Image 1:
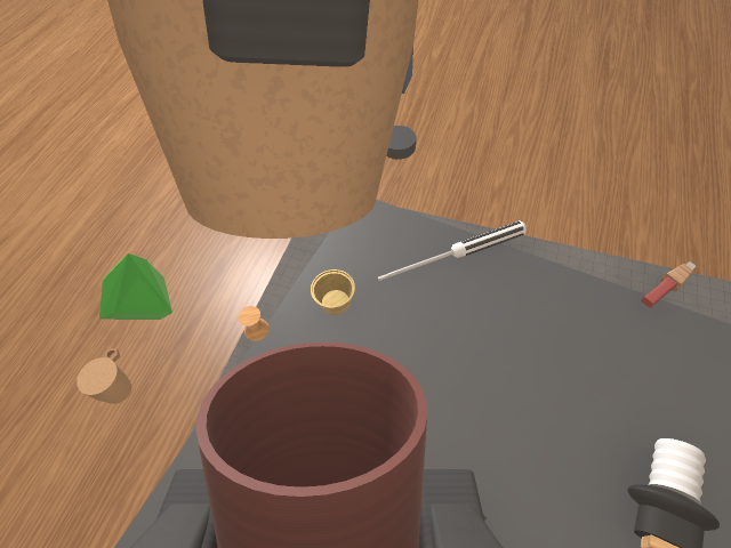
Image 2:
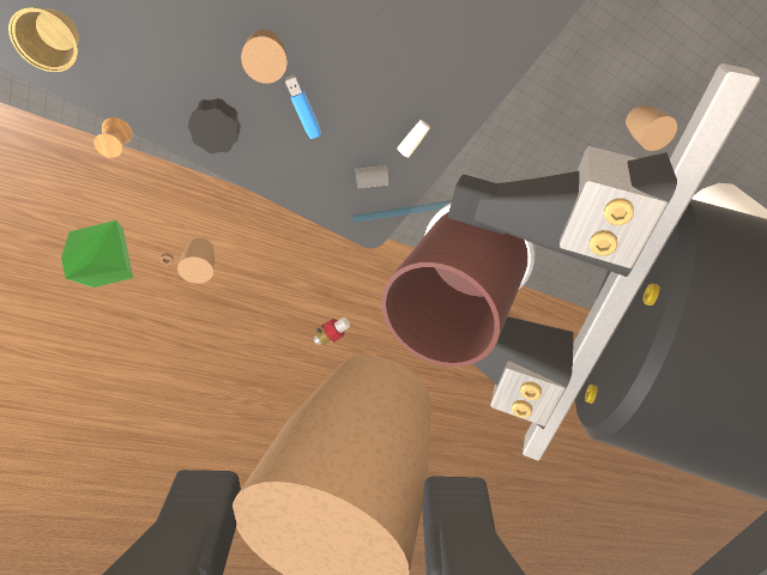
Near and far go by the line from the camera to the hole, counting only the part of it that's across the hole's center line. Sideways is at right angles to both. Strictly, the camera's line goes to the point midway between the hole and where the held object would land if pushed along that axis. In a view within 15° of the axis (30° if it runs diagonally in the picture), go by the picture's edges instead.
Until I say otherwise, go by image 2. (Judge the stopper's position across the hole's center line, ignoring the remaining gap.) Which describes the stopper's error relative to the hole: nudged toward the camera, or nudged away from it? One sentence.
It's nudged away from the camera.
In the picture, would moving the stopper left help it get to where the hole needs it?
No
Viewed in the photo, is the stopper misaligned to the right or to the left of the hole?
Left
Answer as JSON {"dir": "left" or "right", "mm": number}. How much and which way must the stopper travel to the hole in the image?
{"dir": "right", "mm": 1.8}
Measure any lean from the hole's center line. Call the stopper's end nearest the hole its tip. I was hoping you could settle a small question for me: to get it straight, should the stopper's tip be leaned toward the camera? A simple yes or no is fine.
Yes
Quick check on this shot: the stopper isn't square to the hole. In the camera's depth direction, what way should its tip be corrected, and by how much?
Toward the camera, 3°
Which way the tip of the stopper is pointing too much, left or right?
It points too much to the left.
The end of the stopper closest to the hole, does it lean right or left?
It leans left.
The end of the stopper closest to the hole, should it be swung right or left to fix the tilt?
It should be swung right.
